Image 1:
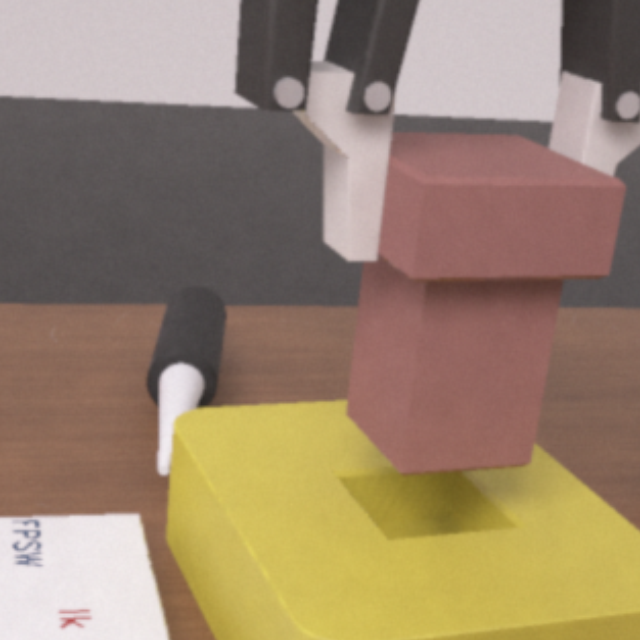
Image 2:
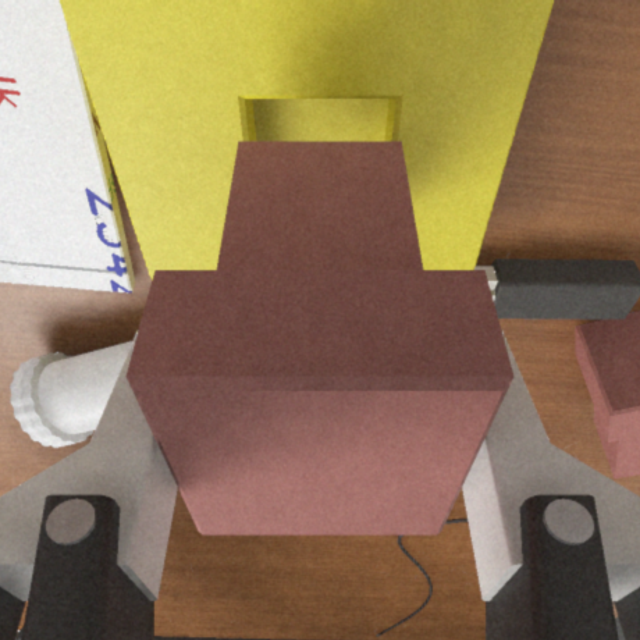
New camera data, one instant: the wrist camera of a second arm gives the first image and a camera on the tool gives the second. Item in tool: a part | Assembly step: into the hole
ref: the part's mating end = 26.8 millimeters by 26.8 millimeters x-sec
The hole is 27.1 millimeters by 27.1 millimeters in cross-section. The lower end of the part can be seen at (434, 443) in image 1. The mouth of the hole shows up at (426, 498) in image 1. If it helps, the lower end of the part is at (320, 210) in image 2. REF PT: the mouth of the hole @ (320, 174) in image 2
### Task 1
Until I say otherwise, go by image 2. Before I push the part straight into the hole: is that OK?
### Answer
Yes. It's lined up and straight, so guide it straight in.
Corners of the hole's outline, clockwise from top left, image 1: (337, 472), (458, 463), (520, 524), (390, 537)
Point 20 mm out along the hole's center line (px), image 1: (440, 404)
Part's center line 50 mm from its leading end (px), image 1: (472, 189)
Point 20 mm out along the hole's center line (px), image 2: (320, 236)
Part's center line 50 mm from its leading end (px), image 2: (320, 435)
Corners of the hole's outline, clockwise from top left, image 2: (243, 101), (396, 101), (382, 233), (258, 233)
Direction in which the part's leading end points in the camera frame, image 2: [0.00, -0.82, 0.58]
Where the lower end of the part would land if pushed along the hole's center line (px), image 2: (320, 174)
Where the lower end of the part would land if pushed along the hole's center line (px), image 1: (427, 498)
